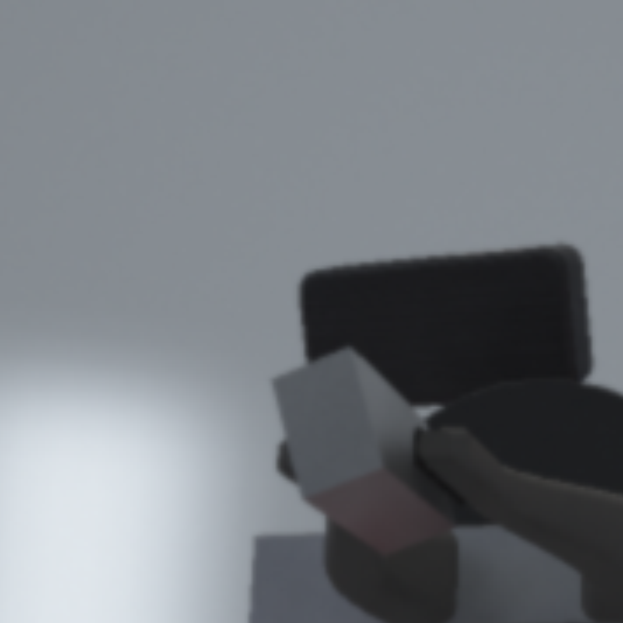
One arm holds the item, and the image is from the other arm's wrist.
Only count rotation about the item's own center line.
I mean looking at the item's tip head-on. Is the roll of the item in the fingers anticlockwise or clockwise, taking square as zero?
anticlockwise
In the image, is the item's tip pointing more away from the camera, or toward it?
toward
